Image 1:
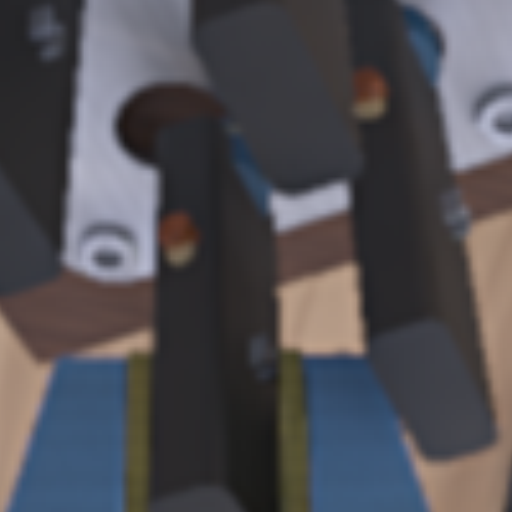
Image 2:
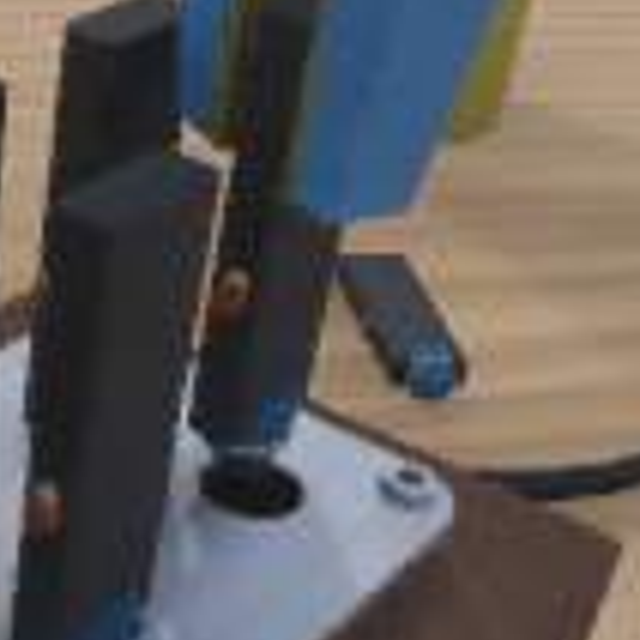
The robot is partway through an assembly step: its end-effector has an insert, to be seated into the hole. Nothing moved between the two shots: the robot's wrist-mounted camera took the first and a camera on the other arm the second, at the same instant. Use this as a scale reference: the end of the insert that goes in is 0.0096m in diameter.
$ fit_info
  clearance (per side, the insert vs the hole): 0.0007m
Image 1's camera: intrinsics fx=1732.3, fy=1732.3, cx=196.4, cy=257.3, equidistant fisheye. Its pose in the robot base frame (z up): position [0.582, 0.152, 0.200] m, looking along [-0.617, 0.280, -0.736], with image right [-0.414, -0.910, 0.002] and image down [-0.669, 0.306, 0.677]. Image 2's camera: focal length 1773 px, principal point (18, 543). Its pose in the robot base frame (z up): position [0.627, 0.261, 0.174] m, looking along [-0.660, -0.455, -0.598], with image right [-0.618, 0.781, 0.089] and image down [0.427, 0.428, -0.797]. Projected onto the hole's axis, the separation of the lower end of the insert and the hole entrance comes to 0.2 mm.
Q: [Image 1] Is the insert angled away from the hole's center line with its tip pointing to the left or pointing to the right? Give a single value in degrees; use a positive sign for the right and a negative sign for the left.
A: 0.0
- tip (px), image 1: (216, 136)
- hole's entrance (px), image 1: (171, 127)
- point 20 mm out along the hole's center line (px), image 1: (169, 274)
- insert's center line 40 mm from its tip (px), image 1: (221, 463)
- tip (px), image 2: (237, 461)
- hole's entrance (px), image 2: (251, 487)
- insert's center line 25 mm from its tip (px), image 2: (280, 242)
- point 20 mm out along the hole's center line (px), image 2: (287, 313)
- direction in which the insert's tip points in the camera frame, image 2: [-0.09, 0.80, 0.60]
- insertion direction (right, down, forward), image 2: [-0.09, 0.80, 0.60]
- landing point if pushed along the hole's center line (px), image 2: (237, 462)
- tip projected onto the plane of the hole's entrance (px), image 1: (216, 135)

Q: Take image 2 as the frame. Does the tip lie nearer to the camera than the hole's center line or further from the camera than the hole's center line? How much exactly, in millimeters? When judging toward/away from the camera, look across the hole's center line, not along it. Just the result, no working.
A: further, 3.9 mm
